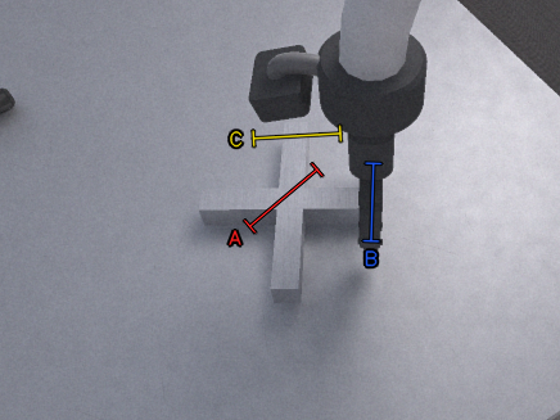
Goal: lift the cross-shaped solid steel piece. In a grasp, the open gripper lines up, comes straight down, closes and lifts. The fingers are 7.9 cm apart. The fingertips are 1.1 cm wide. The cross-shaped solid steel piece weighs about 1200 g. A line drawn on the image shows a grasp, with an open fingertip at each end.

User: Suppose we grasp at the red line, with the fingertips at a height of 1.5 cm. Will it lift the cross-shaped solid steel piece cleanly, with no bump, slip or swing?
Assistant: Yes.
